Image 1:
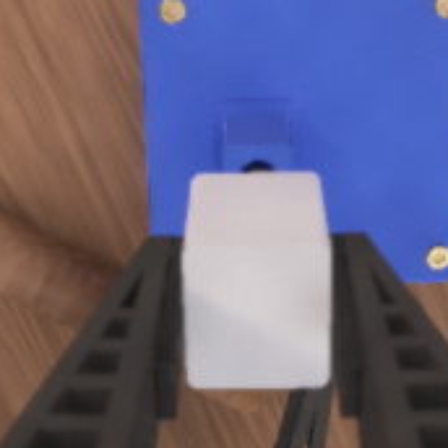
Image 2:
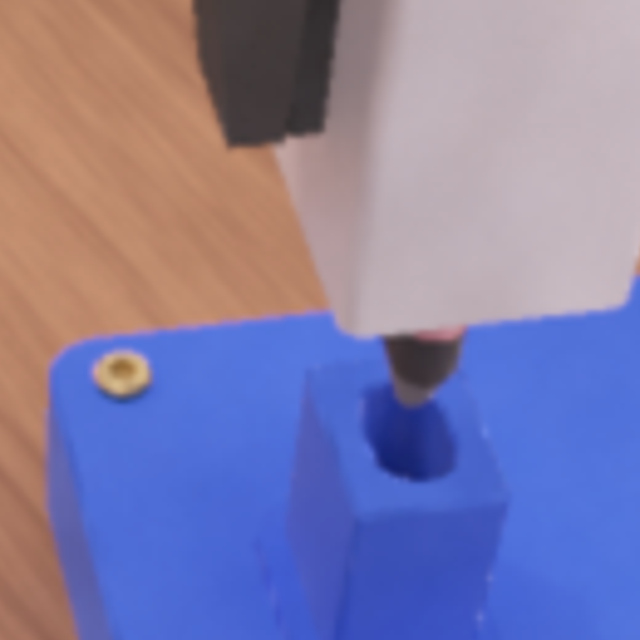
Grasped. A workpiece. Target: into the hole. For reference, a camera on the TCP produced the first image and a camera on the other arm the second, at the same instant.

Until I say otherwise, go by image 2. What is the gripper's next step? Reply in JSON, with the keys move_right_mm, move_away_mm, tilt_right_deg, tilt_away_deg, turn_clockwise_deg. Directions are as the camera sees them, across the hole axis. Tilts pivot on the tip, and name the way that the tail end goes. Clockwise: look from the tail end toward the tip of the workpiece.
{"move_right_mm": 0.4, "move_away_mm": 0.2, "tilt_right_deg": 0, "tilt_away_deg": 0, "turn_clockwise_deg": 0}

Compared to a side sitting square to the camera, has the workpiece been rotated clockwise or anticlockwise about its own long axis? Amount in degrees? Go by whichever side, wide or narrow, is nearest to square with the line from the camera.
anticlockwise, 23°
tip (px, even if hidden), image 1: [255, 197]
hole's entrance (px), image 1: [258, 187]
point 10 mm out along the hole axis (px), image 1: [259, 213]
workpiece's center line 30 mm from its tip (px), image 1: [257, 286]
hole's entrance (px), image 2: [407, 428]
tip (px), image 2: [408, 388]
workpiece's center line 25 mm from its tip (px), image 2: [467, 70]
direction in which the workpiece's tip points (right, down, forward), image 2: [-0.06, 0.60, 0.80]
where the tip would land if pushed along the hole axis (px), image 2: [400, 429]
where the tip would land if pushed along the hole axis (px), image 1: [255, 188]
